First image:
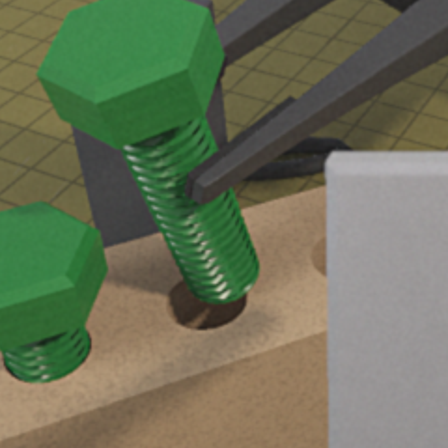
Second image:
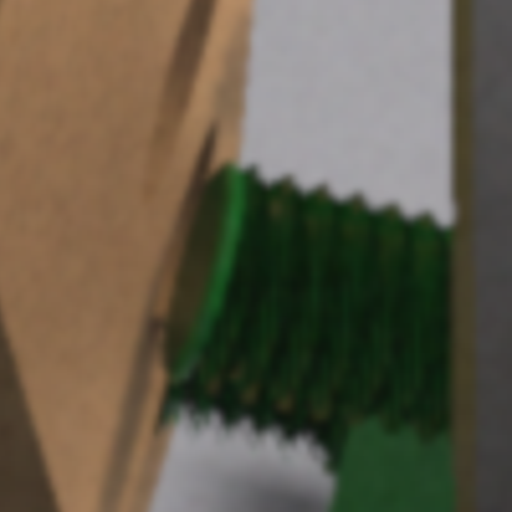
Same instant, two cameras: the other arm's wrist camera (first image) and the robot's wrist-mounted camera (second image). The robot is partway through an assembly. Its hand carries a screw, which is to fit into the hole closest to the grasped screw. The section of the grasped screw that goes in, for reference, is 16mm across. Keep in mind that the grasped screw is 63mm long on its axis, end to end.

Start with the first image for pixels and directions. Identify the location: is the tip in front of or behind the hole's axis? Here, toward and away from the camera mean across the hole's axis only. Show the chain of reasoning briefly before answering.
The first image: tip at (224, 274), hole at (206, 300)
The second image: tip at (193, 267), hole at (184, 231)
Let g be the gap along the axis, d the offset away from the first image's camera, and s the offset to the right in the first image
s ≈ 4.2 mm
In the first image it looks 4.7 mm out along the axis: 0.71 g + 0.7 d - 0.01 s = 4.7
In the second image it looks 1.2 mm out along the axis: 1.0 g - 0.04 d - 0.07 s = 1.2
Solving: g = 1.7 mm, d = 5.1 mm
Final answer: Behind

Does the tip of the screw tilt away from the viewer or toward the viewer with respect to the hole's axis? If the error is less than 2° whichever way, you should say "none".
Away

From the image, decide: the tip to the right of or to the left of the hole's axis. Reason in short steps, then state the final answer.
Tip at (224, 274), hole at (206, 300)
Gap along the axis ≈ 1.7 mm
Pushed straight in, it lands at (225, 280)
Its miss has a component of 20.7 px to the right
Scale that way ≈ 4.94 px/mm
Offset = 20.7 / 4.94 = 4.2 mm
Final answer: Right

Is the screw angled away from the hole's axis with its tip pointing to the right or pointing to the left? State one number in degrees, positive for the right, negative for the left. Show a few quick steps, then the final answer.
Tip at (224, 274)
50 mm back along its center line: (146, 93)
If it were straight, that would be at (198, 63)
The difference has a component of 55.4 px to the left
At about 6.0 px/mm, that's 55.4 / 6.0 = 9.2 mm
Its rear end leans asin(9.2 / 50) = 11° that way, so its tip points to the right
Final answer: +11
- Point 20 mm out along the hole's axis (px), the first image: (196, 225)
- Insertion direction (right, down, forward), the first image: [0.00, 0.76, 0.65]
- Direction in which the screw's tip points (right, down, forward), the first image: [0.16, 0.64, 0.75]
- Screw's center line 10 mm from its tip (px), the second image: (332, 303)
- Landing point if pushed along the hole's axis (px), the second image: (168, 260)
